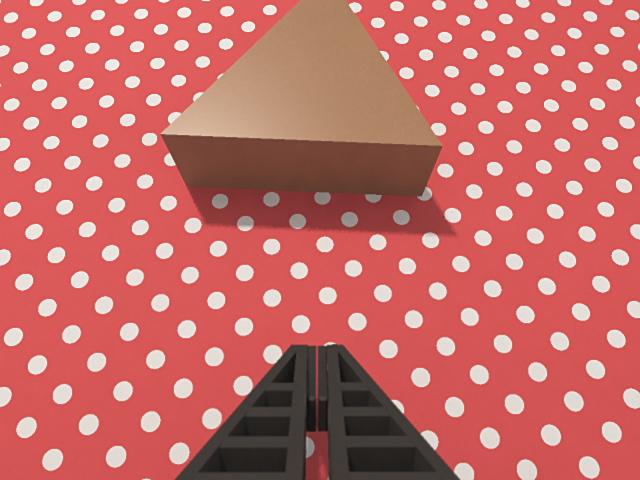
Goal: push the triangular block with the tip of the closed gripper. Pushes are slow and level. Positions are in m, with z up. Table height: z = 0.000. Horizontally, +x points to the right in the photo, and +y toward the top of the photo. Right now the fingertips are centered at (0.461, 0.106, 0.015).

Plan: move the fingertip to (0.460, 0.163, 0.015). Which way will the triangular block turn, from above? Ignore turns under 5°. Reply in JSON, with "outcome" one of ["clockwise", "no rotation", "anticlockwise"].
{"outcome": "no rotation"}

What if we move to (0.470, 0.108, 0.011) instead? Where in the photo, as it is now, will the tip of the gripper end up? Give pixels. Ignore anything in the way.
(361, 350)

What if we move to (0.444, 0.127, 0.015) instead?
(242, 260)

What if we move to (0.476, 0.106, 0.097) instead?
(614, 98)
